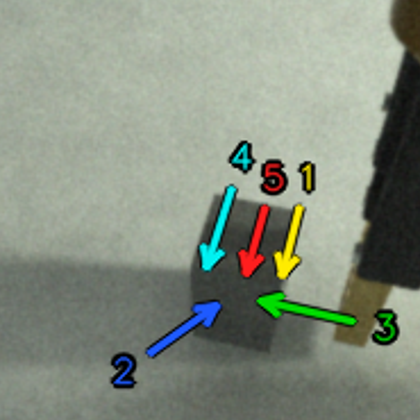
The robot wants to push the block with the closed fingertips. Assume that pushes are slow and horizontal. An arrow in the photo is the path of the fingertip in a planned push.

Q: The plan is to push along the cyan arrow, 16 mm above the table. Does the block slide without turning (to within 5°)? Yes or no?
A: No
